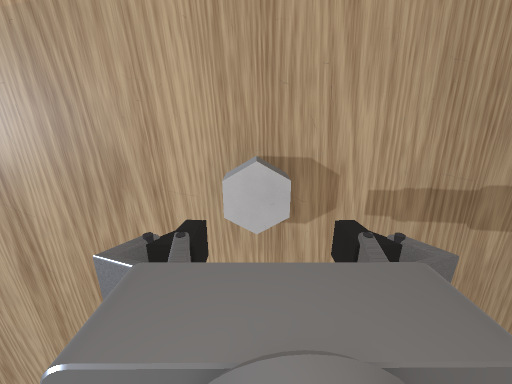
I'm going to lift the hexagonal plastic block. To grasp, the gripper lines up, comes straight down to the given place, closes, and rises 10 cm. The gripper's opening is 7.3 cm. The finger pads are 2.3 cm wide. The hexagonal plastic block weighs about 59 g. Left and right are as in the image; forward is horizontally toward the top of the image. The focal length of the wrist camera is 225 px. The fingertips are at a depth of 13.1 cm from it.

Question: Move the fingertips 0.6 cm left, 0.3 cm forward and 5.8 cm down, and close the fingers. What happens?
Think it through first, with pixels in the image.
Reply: Open fingertips: (213, 199) and (302, 199)
Their height above the table: 2.1 cm
Way in: clear.
The fingers overlap it by 0.6 cm from their tips.
Width at the pads: 5.3 cm
Once gripped, the pads press on it head-on.
Weight: about 59 g
Center of mass: (256, 194), 0.2 cm horizontally from the middle of where it's gripped
The pads can hold that.
Answer: It's held firmly, and lifts cleanly.

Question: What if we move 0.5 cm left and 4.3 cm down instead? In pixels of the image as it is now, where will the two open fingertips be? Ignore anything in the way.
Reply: (211, 209) and (307, 209)

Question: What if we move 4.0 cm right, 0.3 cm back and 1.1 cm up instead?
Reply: (278, 251) and (411, 251)

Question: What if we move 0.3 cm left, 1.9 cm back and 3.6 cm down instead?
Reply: (215, 236) and (311, 236)

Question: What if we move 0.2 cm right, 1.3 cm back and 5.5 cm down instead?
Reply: (224, 218) and (311, 218)
